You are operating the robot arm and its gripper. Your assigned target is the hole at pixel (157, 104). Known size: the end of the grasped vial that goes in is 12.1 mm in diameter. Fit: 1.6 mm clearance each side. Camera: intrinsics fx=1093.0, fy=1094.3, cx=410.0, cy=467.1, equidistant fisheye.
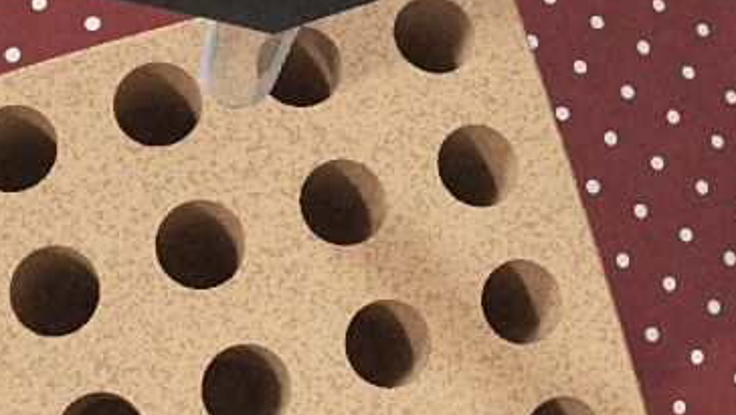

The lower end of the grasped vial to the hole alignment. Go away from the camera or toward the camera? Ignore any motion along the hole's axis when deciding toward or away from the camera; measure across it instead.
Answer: toward
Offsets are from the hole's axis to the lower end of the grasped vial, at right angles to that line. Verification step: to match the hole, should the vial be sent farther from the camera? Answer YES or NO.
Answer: NO
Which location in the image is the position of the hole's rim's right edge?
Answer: [201, 111]
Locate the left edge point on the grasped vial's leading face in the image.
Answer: [203, 67]
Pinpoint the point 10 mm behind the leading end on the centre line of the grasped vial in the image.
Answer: [244, 53]
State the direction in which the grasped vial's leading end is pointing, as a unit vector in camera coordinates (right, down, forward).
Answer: [-0.25, -0.03, 0.97]
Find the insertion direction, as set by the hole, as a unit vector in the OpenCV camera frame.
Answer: [-0.25, -0.04, 0.97]
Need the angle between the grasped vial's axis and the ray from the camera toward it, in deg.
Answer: 19 degrees
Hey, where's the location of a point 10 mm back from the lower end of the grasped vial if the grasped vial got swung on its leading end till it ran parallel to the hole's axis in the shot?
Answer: [243, 53]
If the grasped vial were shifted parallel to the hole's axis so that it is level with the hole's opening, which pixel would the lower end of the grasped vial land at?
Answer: [228, 103]
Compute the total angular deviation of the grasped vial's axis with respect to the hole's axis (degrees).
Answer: 0 degrees
